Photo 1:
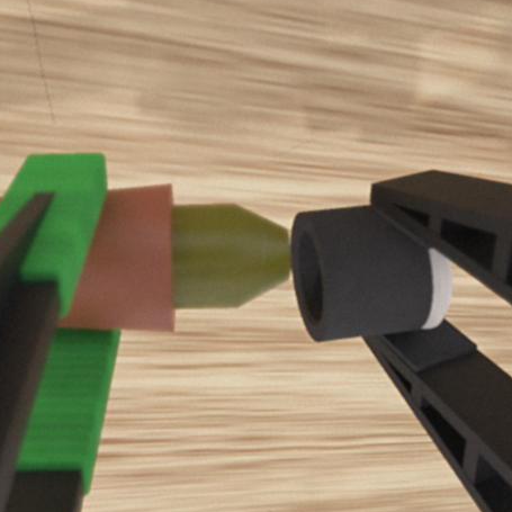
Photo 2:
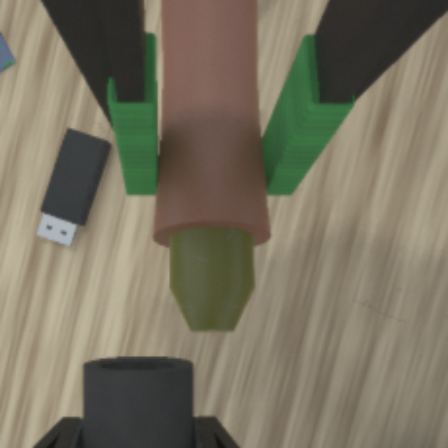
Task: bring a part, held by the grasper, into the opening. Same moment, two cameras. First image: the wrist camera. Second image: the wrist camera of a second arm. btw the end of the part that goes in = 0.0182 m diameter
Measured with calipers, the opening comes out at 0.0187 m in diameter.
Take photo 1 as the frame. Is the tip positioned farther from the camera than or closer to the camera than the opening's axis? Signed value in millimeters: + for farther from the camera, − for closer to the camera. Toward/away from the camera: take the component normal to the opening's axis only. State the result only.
-22.4
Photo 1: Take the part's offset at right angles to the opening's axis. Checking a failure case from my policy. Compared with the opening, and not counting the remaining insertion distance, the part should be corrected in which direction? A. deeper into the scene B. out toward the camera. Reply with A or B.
A
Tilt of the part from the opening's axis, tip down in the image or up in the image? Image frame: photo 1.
down
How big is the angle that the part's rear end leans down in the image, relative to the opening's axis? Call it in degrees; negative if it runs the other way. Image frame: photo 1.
-5.1
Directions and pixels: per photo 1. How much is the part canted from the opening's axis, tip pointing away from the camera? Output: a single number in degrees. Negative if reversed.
-6.9
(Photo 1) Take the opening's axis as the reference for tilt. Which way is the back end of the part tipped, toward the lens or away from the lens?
Away from the lens
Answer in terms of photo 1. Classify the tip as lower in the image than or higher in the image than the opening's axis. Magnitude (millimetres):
4.5 mm higher
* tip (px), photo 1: [287, 253]
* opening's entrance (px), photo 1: [307, 276]
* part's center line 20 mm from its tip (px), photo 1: [173, 256]
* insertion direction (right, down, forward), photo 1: [0.99, -0.09, 0.15]
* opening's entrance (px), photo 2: [138, 363]
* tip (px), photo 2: [212, 331]
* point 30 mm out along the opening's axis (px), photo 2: [139, 240]
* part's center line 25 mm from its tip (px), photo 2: [211, 216]
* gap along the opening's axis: 9.1 mm
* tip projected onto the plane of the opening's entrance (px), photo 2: [212, 375]
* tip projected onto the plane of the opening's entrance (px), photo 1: [337, 248]
